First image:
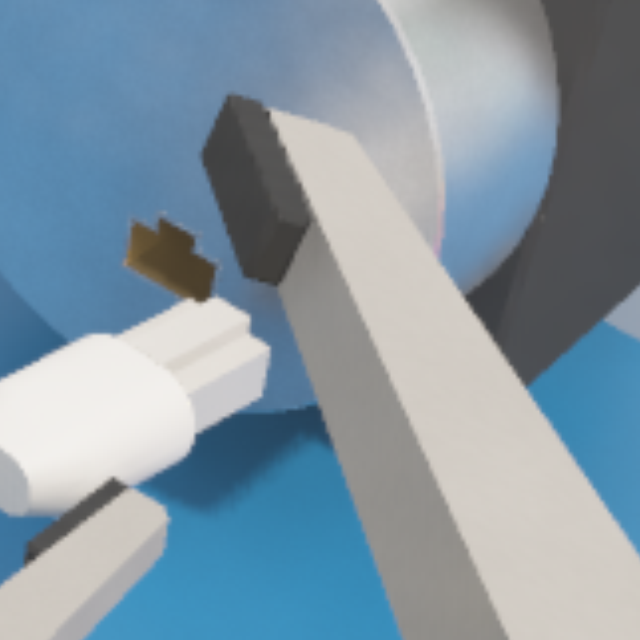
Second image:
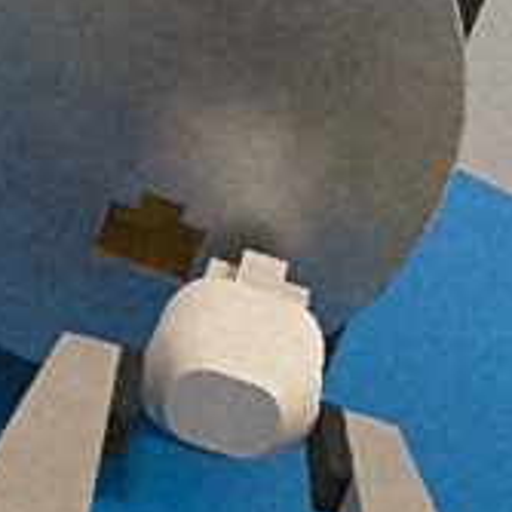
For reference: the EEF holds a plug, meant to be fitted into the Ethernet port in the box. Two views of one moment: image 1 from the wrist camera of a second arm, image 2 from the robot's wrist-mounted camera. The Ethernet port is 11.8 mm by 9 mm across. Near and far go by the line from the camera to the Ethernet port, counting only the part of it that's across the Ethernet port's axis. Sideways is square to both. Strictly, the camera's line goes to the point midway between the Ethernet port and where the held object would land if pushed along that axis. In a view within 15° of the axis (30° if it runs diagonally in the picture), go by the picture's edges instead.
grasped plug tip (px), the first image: (226, 346)
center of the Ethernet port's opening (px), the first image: (170, 265)
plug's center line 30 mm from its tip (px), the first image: (39, 447)
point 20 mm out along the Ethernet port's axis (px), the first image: (63, 338)
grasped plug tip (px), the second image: (252, 299)
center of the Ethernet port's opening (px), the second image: (149, 241)
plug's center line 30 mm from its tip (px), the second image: (229, 388)
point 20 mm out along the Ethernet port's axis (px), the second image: (138, 299)
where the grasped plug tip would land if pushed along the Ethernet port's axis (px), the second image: (251, 279)
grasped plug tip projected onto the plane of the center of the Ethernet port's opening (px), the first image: (262, 320)

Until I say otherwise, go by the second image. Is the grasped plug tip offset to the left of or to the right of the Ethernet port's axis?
right

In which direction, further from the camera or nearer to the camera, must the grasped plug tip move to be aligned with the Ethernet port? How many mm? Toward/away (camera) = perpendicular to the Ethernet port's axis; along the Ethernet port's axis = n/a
nearer, 4 mm

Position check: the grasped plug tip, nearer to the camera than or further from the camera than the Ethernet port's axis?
further

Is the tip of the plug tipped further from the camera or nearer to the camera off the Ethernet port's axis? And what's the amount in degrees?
further, 4°

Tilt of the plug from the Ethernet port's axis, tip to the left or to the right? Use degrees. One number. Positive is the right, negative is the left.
5

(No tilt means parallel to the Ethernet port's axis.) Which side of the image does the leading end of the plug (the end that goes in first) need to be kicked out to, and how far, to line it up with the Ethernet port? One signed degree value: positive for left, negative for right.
5°

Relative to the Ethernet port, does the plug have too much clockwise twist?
No.

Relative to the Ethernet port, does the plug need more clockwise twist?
Yes.

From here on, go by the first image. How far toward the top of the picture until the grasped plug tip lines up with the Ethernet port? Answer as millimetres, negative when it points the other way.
11

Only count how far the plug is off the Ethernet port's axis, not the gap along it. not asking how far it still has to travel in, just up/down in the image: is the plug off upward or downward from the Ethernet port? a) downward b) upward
a
